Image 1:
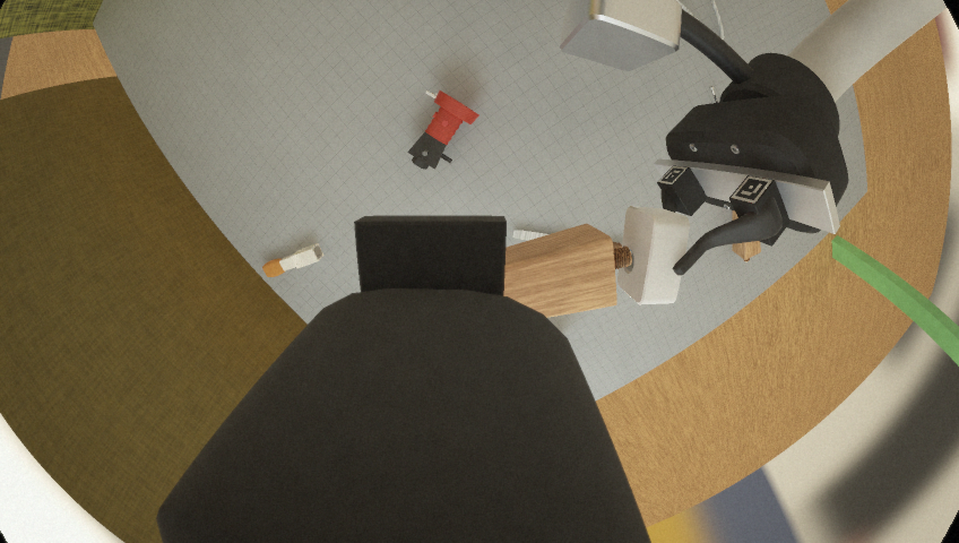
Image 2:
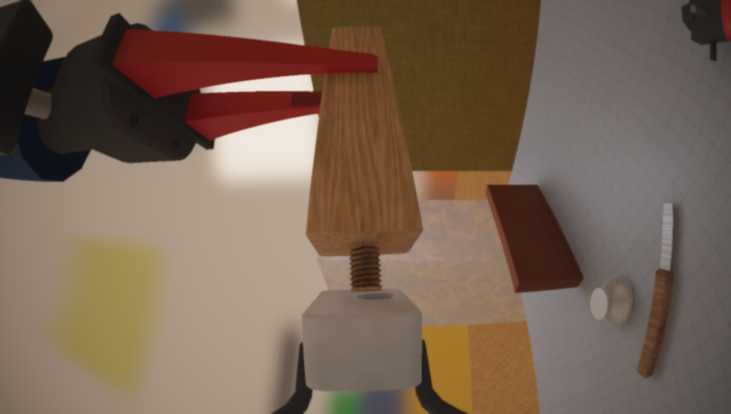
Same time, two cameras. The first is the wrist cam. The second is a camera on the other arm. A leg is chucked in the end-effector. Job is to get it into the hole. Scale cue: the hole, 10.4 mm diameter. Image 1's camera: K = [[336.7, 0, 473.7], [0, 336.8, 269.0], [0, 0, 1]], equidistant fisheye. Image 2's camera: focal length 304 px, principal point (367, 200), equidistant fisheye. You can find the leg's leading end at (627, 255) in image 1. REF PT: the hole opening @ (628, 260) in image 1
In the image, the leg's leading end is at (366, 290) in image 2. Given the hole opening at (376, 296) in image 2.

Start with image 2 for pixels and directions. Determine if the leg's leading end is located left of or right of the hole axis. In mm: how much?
Left, 3.1 mm

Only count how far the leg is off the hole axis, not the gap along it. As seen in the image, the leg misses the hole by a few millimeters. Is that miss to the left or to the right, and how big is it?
To the left, 3.1 mm

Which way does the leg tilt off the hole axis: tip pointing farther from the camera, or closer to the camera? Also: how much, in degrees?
Closer, 13°

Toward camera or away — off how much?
3.6 mm toward the camera.

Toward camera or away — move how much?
3.6 mm away from the camera.

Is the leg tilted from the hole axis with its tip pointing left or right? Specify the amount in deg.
Right, 1°
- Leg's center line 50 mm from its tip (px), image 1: (527, 279)
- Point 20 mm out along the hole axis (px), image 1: (591, 260)
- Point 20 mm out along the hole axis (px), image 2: (375, 232)
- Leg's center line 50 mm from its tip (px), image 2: (360, 146)
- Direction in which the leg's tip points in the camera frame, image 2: [0.04, 0.93, -0.37]
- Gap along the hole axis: 2.4 mm
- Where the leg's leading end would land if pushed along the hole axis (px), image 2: (366, 298)
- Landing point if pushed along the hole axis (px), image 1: (632, 255)
